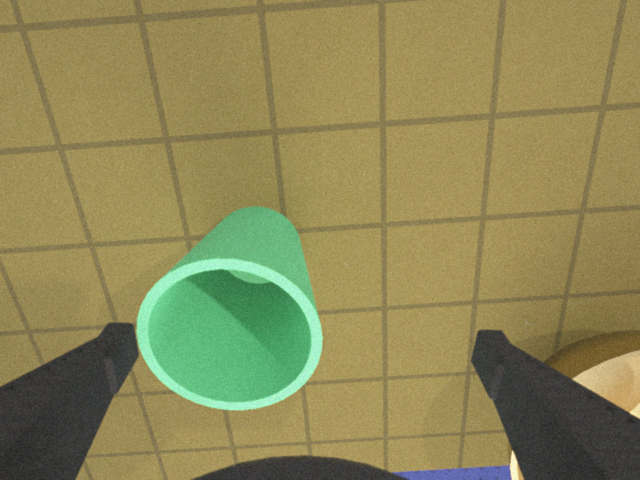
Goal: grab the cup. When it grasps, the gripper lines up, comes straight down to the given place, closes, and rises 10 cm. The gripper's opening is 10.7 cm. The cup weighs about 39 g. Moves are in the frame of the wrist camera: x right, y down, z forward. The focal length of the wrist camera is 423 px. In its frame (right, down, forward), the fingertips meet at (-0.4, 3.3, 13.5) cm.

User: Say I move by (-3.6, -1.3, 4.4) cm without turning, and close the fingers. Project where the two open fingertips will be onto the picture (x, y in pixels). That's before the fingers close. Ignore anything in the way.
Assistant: (96, 282) and (351, 288)

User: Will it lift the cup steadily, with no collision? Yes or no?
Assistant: Yes

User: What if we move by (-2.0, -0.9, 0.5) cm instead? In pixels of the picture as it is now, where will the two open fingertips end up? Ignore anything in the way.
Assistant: (83, 307) and (408, 313)

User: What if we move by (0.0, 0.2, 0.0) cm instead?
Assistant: (137, 344) and (473, 350)

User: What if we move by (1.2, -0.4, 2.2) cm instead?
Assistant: (196, 313) and (483, 319)

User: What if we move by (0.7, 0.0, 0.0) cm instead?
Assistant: (160, 339) and (496, 345)
